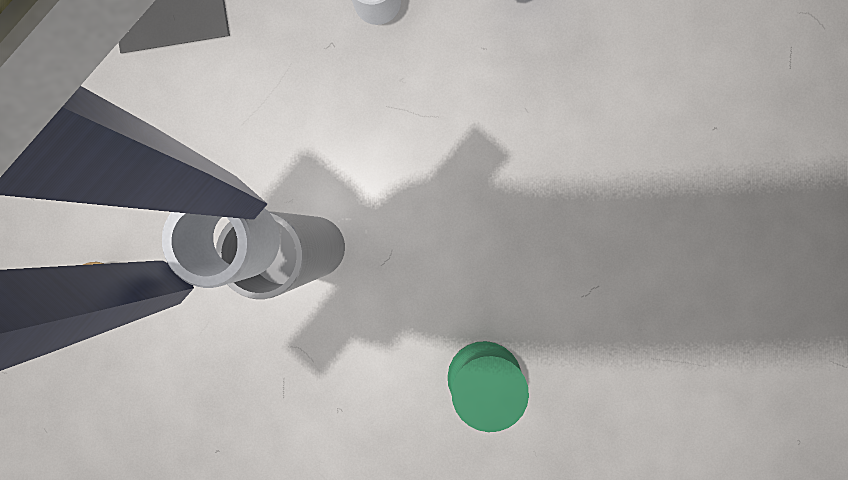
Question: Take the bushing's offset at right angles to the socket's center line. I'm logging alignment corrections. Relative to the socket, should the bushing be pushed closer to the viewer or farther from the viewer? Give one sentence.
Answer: It should be pushed farther from the viewer.
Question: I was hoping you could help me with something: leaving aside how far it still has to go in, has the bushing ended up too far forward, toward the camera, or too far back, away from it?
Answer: forward
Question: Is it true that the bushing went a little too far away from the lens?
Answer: No
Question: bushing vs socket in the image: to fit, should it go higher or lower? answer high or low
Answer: low
